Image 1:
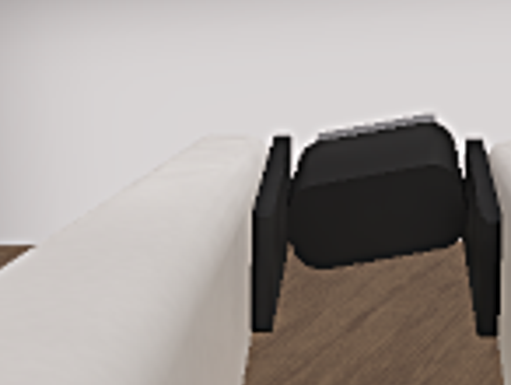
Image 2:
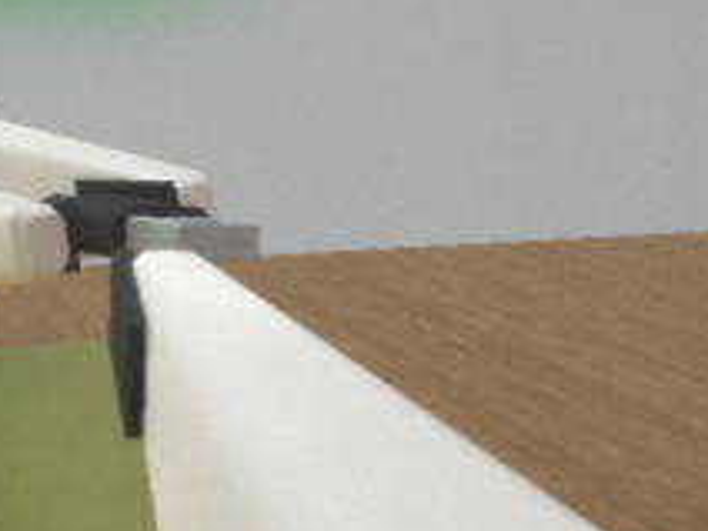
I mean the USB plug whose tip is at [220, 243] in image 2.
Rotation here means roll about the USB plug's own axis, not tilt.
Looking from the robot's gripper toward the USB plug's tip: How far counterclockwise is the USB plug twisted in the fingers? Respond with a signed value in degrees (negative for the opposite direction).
+11

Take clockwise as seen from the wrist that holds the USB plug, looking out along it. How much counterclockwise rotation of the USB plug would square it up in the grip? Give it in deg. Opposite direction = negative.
-11
